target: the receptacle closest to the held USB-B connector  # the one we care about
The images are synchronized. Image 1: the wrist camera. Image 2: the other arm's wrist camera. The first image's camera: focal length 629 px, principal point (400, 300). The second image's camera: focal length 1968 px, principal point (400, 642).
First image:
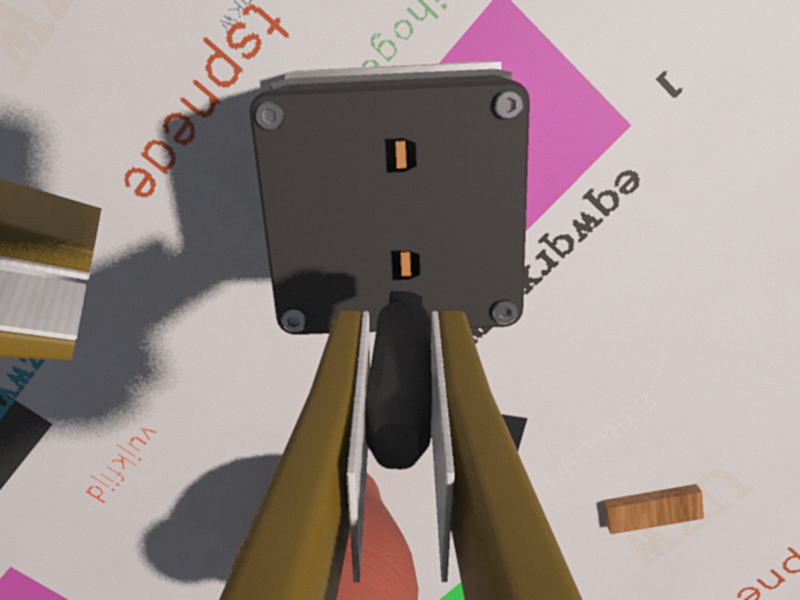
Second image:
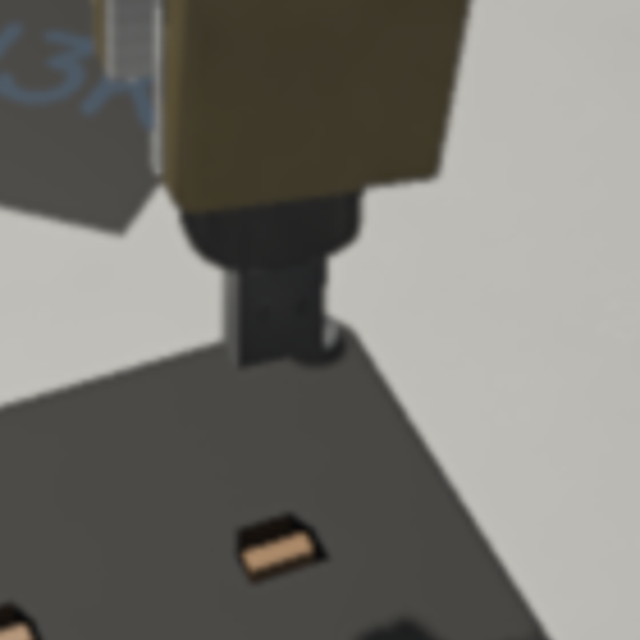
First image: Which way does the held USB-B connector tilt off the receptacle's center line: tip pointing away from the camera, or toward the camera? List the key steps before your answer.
If it were straight, the held USB-B connector would be seen about 22° from end-on
It's seen about 27° from end-on
Its rear end leans 27 - 22 = 5° away from the camera, so its tip points toward the camera
=> Toward

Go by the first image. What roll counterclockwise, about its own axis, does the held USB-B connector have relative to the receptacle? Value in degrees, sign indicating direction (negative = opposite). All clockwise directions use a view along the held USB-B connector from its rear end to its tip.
-3

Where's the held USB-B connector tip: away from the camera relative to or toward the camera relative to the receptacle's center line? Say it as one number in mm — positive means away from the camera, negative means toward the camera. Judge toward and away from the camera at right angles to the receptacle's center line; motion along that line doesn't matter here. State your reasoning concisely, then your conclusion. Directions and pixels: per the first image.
The first image: tip at (406, 306), receptacle at (405, 265)
The second image: tip at (267, 335), receptacle at (277, 546)
Let g be the gap along the axis, d the offset away from the first image's camera, and s the offset to the right in the first image
s ≈ 0.0 mm
In the first image it looks 9.4 mm out along the axis: 0.32 g + 0.95 d = 9.4
In the second image it looks 18.5 mm out along the axis: 0.68 g + 0.2 d + 0.71 s = 18.5
Solving: g = 27.0 mm, d = 0.8 mm
=> 0.8

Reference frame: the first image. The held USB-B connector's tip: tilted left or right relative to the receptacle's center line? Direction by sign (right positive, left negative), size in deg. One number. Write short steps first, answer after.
Tip at (406, 306)
30 mm back along its center line: (401, 380)
If it were straight, that would be at (406, 369)
The difference has a component of 5.9 px left
At about 5.46 px/mm, that's 5.9 / 5.46 = 1.1 mm
Its rear end leans asin(1.1 / 30) = 2° that way, so its tip points right
=> 2
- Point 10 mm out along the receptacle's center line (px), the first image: (405, 277)
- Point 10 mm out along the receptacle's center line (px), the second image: (270, 474)
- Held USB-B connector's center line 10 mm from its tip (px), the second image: (269, 245)
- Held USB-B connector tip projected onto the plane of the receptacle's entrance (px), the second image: (284, 543)
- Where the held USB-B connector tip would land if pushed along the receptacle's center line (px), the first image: (405, 268)

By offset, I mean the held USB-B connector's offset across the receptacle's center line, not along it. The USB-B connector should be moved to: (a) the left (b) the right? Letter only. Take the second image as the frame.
a

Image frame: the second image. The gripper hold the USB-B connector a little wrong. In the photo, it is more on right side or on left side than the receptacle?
Right side

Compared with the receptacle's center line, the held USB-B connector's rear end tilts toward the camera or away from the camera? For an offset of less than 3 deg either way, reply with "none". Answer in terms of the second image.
none
